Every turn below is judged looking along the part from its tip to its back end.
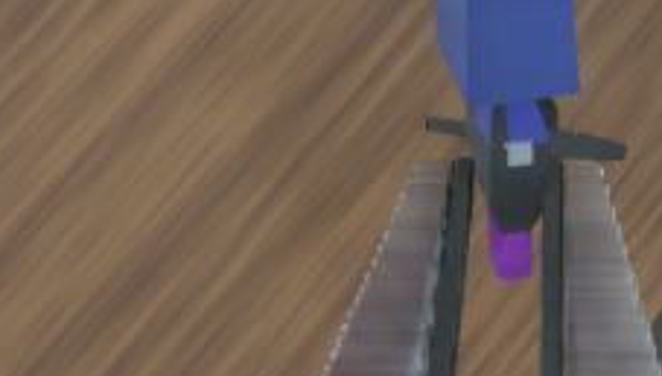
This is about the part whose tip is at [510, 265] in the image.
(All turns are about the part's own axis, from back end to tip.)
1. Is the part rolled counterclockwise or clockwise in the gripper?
clockwise
